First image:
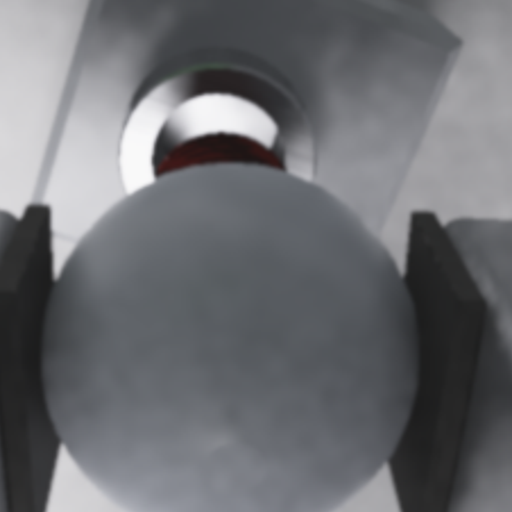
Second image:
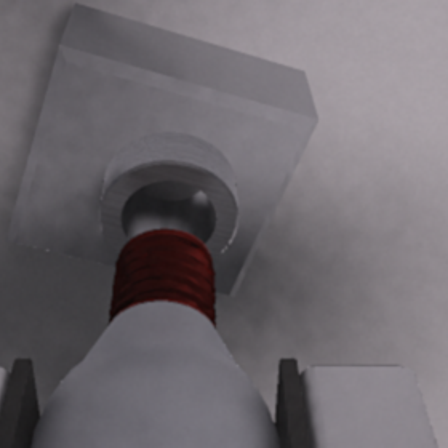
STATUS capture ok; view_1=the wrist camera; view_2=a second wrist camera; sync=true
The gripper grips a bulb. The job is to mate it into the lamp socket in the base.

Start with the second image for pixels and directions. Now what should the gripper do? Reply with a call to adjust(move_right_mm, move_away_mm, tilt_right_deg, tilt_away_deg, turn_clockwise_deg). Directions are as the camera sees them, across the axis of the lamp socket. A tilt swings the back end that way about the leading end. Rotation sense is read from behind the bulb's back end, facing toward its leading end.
adjust(0.2, 0.0, 0, 0, 0)
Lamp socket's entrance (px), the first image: [217, 161]
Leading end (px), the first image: [221, 195]
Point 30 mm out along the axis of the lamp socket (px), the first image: [224, 290]
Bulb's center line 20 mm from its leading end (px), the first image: [226, 288]
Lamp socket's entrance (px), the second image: [168, 219]
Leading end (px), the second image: [165, 264]
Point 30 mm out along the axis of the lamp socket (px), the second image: [161, 387]
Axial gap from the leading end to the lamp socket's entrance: 0.010 m
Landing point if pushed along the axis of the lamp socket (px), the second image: [167, 219]
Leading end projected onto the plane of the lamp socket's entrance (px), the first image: [219, 162]

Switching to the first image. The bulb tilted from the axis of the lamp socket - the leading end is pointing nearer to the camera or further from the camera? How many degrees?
0 degrees
